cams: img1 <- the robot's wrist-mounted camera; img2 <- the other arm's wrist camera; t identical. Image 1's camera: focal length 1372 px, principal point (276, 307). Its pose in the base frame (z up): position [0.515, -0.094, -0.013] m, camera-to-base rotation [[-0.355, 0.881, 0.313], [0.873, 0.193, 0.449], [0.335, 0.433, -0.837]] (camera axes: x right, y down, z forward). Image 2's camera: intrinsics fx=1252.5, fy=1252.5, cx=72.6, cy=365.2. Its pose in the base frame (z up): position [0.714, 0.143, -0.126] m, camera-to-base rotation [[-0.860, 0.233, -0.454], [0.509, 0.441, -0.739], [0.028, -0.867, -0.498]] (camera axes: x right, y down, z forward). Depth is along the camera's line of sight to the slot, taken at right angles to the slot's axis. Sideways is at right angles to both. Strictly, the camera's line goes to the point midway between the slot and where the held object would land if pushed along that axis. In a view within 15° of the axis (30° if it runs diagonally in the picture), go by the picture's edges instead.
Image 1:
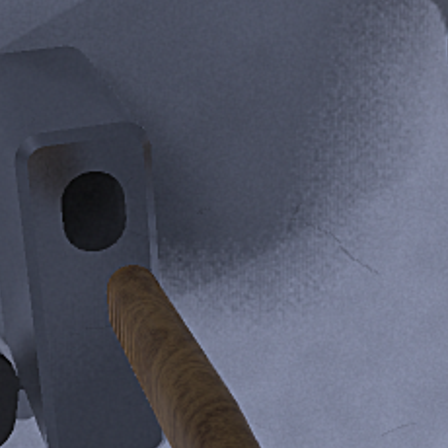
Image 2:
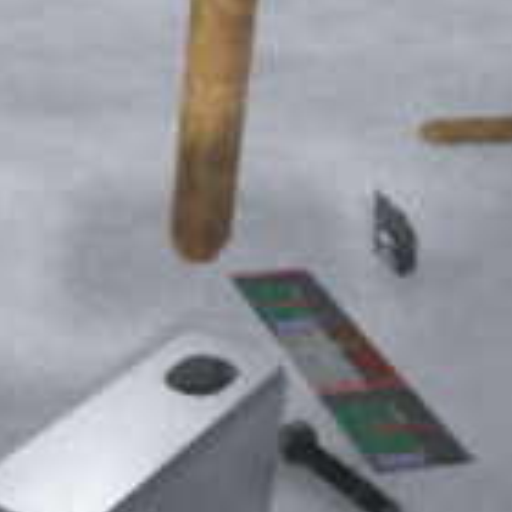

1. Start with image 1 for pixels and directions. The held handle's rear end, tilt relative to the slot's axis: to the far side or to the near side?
Near side
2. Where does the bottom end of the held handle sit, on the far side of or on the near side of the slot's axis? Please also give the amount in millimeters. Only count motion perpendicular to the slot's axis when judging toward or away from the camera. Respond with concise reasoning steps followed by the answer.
Image 1: leading end at (129, 294), slot at (94, 211)
Image 2: leading end at (197, 258), slot at (201, 375)
Let g be the gap along the axis, d the offset away from image 1's camera, and s the offset to the right in image 1
s ≈ -2.0 mm
In image 1 it looks 14.9 mm out along the axis: 0.43 g + 0.9 d + 0.01 s = 14.9
In image 2 it looks 19.8 mm out along the axis: 0.87 g - 0.5 d - 0.05 s = 19.8
Solving: g = 25.2 mm, d = 4.5 mm
=> Far side, 4.5 mm
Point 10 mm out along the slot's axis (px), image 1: (106, 233)
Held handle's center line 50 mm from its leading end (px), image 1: (188, 399)
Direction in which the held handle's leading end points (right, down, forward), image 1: [-0.26, -0.29, 0.92]
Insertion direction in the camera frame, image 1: [-0.33, -0.43, 0.84]
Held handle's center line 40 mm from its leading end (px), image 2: (223, 15)
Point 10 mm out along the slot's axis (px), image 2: (205, 327)
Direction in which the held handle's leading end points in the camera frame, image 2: [-0.07, 0.94, 0.34]
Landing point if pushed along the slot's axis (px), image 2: (186, 385)
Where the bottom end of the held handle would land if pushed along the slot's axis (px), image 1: (95, 236)
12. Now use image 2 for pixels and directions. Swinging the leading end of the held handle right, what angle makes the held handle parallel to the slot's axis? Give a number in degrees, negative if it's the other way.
1
